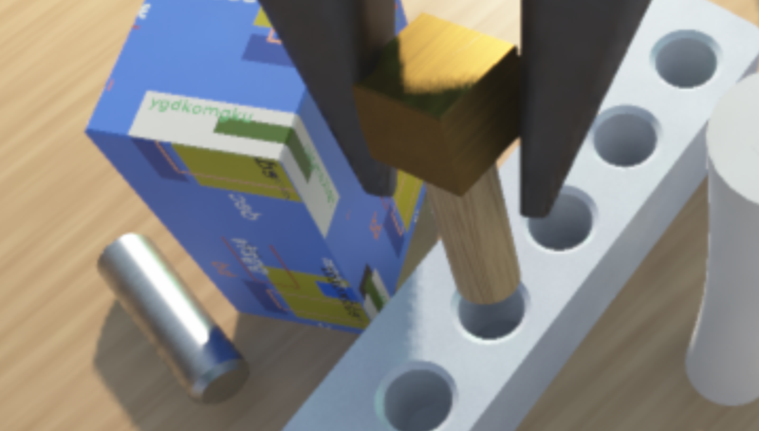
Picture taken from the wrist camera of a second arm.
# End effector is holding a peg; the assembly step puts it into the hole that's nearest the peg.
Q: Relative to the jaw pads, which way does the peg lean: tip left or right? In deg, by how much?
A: Right, 9 degrees
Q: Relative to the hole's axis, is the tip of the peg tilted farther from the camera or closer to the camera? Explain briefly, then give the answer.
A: If it were straight, the peg would be seen about 28° from end-on
It's seen about 41° from end-on
Its back end leans 41 - 28 = 13° farther from the camera, so its tip points closer to the camera
Answer: Closer
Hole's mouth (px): [490, 306]
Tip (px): [488, 278]
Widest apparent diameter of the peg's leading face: 67 px
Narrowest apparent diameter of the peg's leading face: 50 px
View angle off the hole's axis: 26 degrees
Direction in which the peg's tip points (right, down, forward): [0.11, 0.57, 0.81]
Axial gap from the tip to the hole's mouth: 18.6 mm
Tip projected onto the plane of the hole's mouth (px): [497, 311]
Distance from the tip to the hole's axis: 2.2 mm
